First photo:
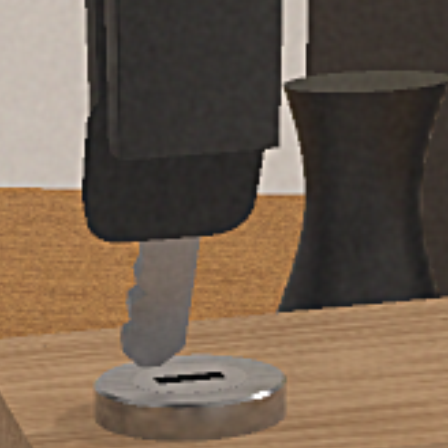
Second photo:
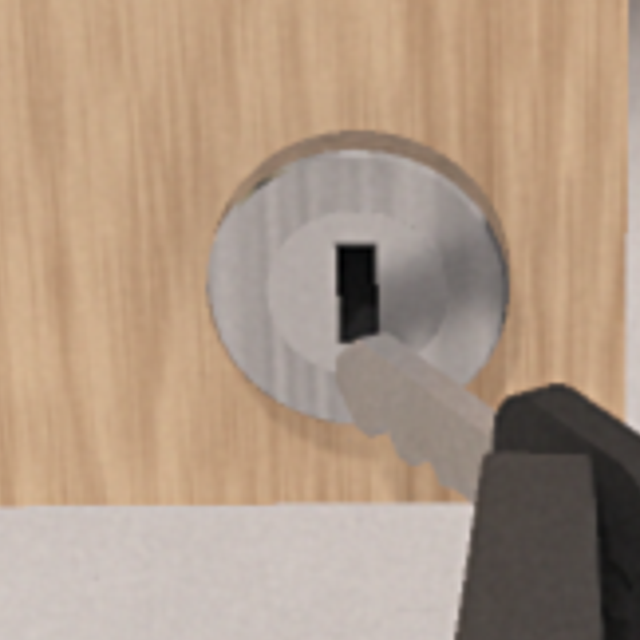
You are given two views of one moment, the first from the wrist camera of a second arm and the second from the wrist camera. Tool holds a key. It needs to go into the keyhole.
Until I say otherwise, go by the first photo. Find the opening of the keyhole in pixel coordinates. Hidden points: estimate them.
[189, 378]

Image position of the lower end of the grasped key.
[148, 359]

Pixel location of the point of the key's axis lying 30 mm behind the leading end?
[171, 168]

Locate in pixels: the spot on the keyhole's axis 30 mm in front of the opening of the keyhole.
[187, 119]

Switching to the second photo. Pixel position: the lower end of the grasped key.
[350, 366]

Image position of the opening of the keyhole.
[357, 293]

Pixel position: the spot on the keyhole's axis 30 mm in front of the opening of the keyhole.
[330, 488]

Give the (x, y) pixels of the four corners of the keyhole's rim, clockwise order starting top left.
[334, 243], [376, 242], [380, 342], [338, 343]

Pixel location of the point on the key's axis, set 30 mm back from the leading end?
[583, 542]

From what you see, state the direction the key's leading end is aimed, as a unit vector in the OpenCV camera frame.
[-0.57, -0.34, 0.75]

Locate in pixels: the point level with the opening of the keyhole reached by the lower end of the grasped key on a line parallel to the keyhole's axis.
[353, 350]

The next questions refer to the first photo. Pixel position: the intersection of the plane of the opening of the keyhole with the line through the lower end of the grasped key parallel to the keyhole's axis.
[149, 380]

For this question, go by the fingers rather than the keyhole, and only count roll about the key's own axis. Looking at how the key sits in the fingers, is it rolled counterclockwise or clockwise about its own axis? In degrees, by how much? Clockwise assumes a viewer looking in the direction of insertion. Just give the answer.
clockwise, 0.1°

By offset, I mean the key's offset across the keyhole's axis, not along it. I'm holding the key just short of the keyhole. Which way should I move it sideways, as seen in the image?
Right.

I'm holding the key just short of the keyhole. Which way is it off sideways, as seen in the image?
Left.

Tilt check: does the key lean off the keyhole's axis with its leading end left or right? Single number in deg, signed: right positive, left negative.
-5.6

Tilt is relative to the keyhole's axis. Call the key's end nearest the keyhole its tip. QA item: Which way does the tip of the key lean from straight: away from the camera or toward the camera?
The tip leans 33.9° away from the camera.

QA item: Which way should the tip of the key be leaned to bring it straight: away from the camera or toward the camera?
The tip should be leaned 33.9° toward the camera.

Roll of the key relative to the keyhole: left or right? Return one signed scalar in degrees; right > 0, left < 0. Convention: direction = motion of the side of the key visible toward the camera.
-2.7

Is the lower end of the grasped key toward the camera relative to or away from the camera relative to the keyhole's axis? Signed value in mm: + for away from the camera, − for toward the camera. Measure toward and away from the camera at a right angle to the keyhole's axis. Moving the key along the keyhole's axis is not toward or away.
-1

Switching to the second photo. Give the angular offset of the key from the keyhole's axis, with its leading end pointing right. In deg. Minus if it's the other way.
-34.1

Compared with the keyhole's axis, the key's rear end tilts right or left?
right
